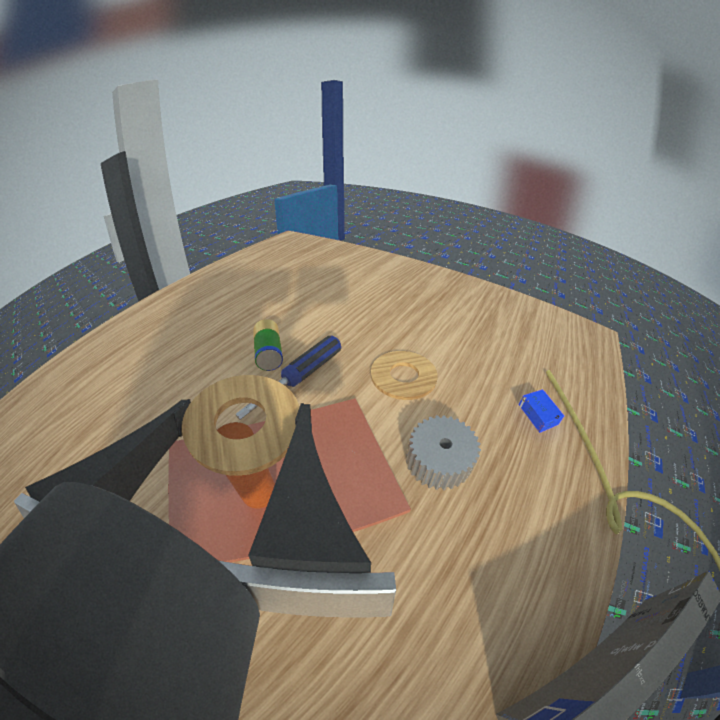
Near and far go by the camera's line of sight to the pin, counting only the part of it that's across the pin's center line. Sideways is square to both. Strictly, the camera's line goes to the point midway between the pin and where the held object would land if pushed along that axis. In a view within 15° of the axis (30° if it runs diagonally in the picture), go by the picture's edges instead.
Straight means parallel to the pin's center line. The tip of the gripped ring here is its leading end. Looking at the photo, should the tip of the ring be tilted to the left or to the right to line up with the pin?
To the right.
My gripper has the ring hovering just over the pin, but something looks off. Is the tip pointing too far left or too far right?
Too far left.
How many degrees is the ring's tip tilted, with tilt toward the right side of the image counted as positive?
-3°
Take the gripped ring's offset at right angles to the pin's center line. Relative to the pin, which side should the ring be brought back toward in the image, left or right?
Left
